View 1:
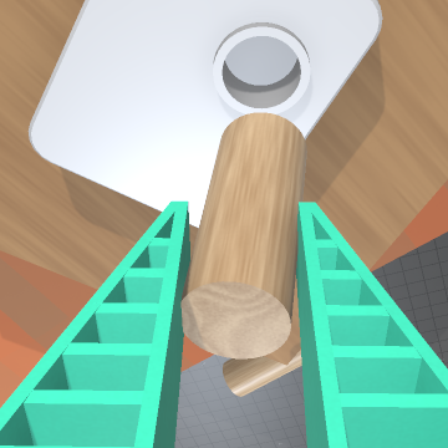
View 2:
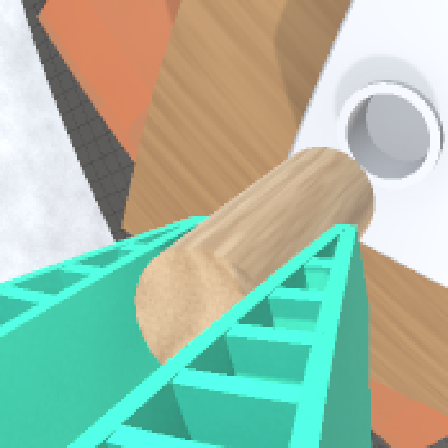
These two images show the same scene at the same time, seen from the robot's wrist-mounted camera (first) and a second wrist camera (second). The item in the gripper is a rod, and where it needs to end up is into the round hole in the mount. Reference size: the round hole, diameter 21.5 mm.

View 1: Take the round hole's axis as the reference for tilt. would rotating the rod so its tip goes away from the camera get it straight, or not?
yes

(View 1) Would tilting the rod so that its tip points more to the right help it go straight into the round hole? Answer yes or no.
no
